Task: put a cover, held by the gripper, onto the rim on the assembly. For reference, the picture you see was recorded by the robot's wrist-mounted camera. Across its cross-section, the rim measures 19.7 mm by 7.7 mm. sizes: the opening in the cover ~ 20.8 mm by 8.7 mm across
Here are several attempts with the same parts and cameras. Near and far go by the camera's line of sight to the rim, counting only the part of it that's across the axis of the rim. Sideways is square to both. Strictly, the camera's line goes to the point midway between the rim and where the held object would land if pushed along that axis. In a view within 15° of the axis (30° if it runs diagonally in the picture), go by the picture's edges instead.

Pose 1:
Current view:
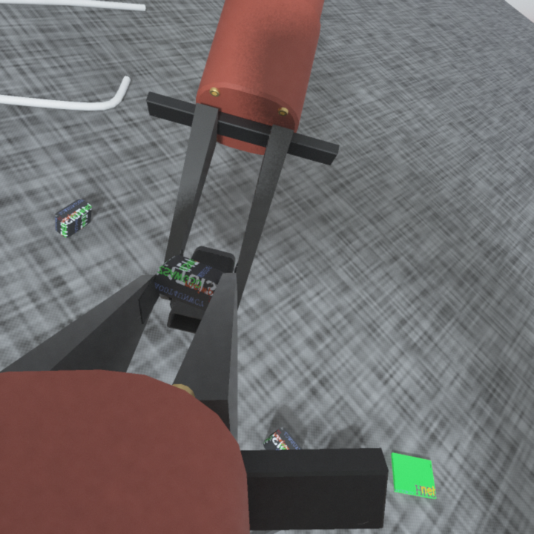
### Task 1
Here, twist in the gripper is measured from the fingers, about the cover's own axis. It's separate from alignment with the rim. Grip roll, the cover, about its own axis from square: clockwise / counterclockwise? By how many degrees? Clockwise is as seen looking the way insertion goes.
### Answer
21.2° clockwise

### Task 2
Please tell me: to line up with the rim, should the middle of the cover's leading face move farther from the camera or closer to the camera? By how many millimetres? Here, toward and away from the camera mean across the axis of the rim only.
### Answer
22.4 mm farther

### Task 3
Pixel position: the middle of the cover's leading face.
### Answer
[197, 276]

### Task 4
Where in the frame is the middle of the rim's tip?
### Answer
[190, 324]

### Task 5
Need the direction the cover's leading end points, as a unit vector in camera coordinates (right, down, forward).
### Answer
[0.12, -0.26, 0.96]

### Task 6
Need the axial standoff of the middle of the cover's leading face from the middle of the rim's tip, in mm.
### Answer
1.8

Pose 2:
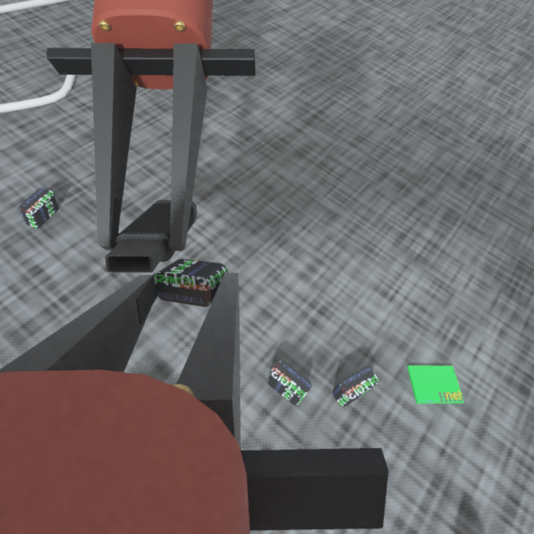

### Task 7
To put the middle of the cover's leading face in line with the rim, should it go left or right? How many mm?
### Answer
31.0 mm left

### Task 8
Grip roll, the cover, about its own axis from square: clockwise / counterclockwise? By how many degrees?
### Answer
0.2° counterclockwise

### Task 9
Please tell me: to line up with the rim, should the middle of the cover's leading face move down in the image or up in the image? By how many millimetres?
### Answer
2.7 mm up

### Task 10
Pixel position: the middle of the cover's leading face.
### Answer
[202, 274]

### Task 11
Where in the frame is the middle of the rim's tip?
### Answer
[129, 263]

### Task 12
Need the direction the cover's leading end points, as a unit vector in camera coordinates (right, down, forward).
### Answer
[0.35, -0.35, 0.87]

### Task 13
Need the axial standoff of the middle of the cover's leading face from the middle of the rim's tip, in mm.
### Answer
5.1

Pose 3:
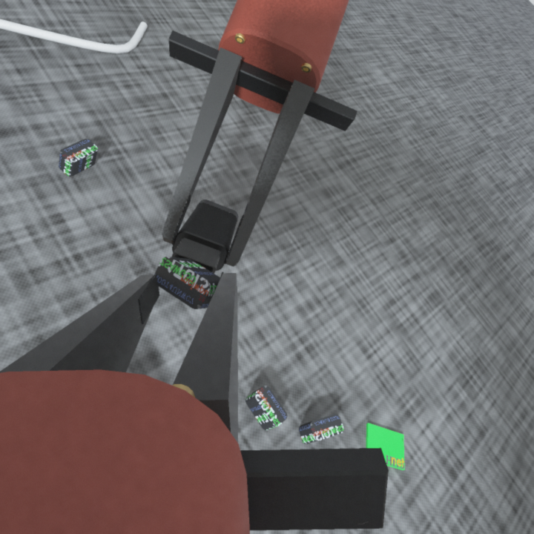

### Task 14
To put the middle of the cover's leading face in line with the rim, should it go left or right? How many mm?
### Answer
6.0 mm left

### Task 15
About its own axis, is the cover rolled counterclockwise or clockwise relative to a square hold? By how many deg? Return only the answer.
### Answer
29.9° clockwise

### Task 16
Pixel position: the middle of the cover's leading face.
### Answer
[201, 282]

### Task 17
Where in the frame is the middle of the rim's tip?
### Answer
[192, 267]

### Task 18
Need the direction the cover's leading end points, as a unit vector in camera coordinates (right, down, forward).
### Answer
[0.36, 0.04, 0.93]

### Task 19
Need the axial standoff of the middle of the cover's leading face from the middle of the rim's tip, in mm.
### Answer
11.4

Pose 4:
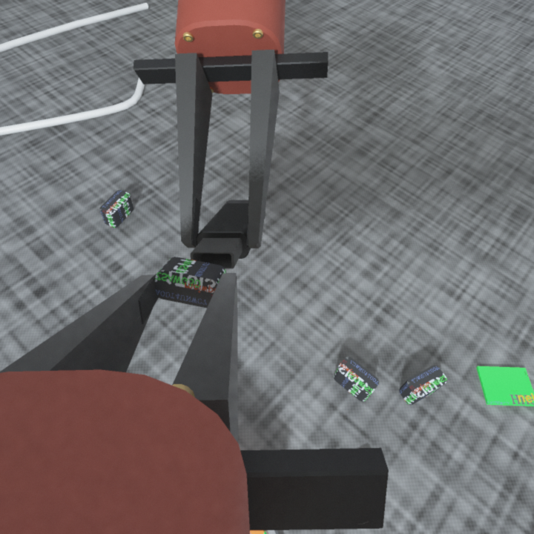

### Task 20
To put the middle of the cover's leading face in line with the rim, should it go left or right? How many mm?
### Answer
2.8 mm right

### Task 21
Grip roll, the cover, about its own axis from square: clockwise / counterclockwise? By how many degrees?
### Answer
10.9° clockwise

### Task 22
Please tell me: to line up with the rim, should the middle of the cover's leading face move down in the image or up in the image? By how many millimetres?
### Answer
0.2 mm up

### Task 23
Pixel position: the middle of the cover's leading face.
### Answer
[196, 274]

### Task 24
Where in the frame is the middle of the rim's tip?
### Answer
[212, 260]

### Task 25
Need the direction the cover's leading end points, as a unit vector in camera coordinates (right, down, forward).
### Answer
[0.11, -0.36, 0.93]

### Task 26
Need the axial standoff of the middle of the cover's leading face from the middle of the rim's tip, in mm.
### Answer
16.2

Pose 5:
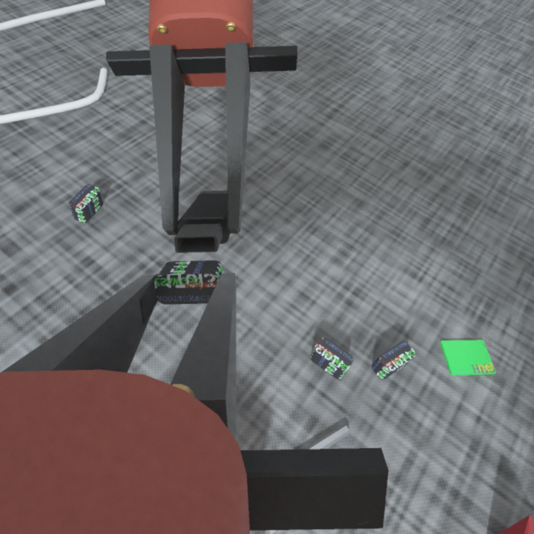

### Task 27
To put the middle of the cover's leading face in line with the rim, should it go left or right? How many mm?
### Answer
4.8 mm left

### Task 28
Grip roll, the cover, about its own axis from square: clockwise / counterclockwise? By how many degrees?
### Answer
0.0°

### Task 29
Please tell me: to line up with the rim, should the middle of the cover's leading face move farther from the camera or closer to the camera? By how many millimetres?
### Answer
3.4 mm closer

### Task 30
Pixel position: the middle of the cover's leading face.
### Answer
[194, 274]

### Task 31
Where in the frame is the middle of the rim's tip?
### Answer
[196, 244]

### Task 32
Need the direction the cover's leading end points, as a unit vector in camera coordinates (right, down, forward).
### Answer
[0.00, -0.35, 0.94]

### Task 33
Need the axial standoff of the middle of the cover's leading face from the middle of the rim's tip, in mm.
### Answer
24.2

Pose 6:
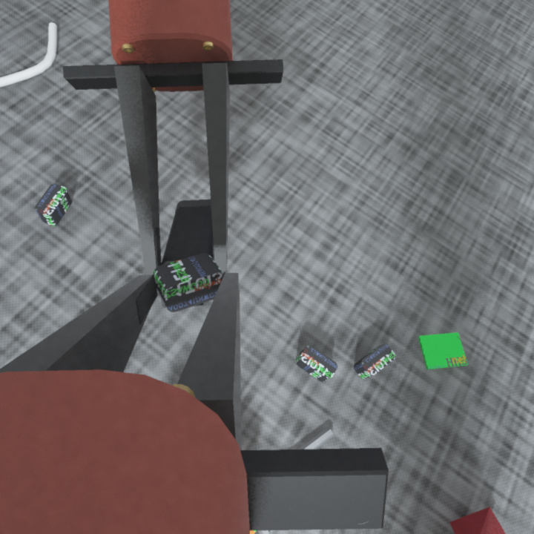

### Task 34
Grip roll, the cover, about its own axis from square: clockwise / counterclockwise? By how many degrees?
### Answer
1.6° clockwise

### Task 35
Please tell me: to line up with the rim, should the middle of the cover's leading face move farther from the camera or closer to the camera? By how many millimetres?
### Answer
20.2 mm farther

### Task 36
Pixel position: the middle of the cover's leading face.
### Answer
[183, 271]

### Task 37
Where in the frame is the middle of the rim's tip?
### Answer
[183, 300]

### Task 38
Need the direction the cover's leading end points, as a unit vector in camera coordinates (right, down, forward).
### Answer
[-0.47, -0.52, 0.71]

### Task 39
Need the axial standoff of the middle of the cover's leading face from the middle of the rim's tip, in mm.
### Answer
7.7

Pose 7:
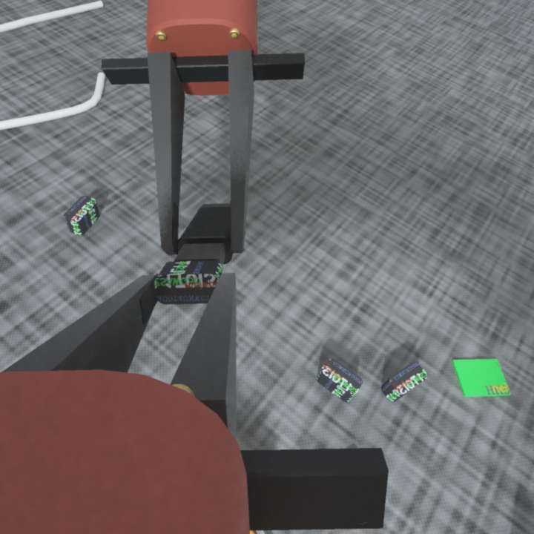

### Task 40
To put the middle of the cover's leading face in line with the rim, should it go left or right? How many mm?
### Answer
0.0 mm

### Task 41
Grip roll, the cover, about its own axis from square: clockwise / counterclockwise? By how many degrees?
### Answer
0.0°

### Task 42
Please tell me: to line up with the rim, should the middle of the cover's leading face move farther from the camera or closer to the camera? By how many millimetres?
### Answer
0.0 mm

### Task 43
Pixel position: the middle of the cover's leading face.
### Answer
[194, 274]

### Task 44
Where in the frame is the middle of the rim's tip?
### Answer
[197, 267]

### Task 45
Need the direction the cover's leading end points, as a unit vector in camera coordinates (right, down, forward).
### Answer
[0.00, -0.35, 0.94]

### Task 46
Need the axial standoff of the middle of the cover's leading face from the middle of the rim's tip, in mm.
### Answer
8.2

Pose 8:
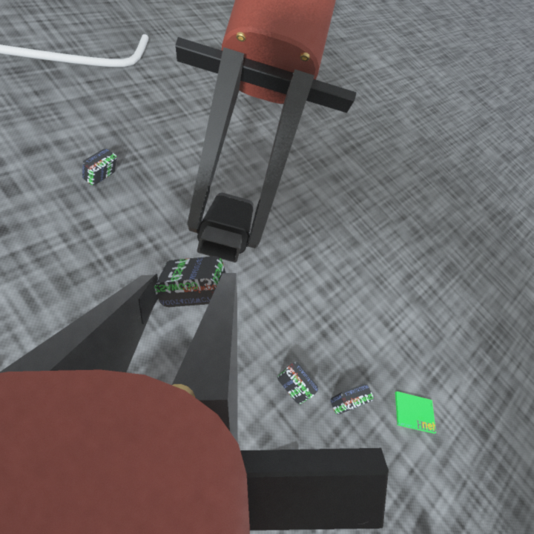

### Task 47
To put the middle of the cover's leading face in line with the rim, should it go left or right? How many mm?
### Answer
5.9 mm right

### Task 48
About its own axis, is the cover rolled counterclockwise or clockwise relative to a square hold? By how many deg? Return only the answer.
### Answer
8.3° counterclockwise

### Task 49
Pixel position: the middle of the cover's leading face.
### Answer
[196, 270]

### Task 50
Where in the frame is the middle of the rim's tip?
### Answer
[218, 250]

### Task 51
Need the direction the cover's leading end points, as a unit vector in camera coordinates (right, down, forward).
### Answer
[0.09, -0.57, 0.82]

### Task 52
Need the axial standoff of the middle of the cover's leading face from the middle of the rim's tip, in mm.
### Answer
29.2
